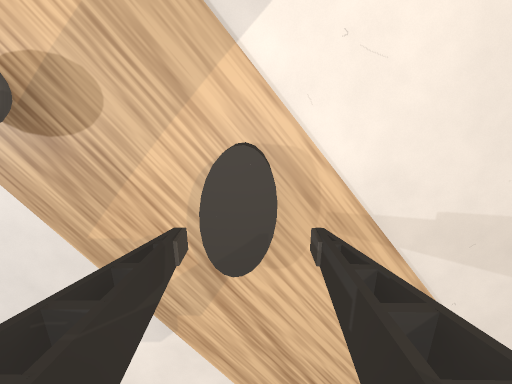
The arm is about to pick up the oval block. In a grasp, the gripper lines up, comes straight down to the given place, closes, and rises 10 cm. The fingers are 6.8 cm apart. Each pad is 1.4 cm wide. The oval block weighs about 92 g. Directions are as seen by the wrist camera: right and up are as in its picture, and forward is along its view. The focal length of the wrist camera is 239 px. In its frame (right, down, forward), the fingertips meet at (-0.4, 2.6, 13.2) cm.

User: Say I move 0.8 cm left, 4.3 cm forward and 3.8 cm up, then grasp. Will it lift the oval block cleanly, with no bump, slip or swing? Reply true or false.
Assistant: true
